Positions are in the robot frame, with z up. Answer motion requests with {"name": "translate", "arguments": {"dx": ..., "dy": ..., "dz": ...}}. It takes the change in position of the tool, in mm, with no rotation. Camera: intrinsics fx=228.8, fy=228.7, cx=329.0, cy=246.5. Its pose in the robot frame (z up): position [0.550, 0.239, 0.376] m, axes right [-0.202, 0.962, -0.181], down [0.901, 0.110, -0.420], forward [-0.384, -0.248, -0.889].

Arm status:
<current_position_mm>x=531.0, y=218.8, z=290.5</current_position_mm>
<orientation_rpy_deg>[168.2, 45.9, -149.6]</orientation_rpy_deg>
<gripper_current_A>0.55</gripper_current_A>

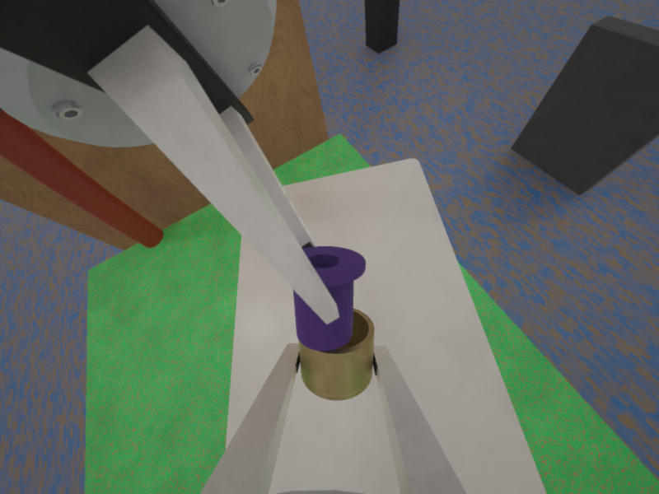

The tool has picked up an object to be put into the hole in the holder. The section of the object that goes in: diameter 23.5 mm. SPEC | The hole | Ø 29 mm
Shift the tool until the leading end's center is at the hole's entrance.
{"name": "translate", "arguments": {"dx": -2.8, "dy": 3.3, "dz": -6.4}}

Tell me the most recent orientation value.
[168.2, 45.9, -149.6]
